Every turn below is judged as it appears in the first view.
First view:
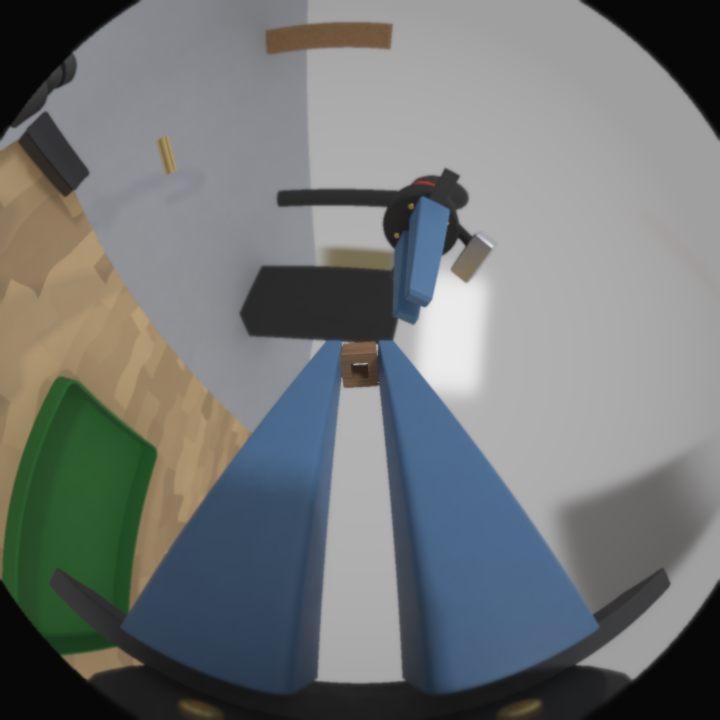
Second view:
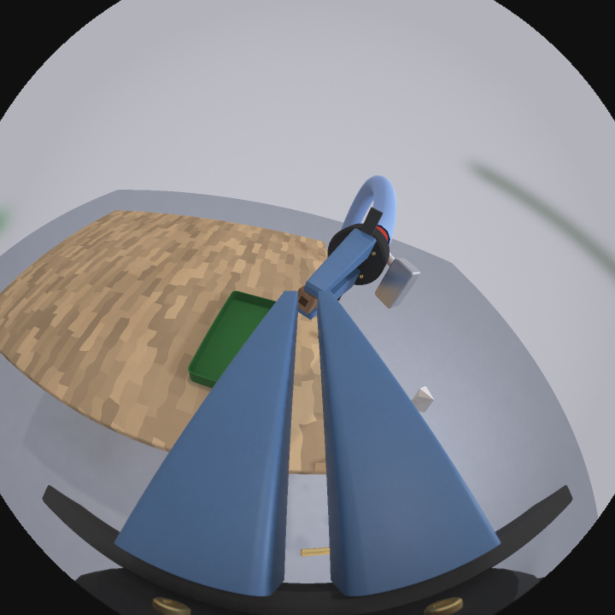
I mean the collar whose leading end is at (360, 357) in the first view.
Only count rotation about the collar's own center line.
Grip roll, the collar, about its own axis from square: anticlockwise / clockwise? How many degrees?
Anticlockwise, 4°
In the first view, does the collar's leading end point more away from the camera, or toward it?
Away
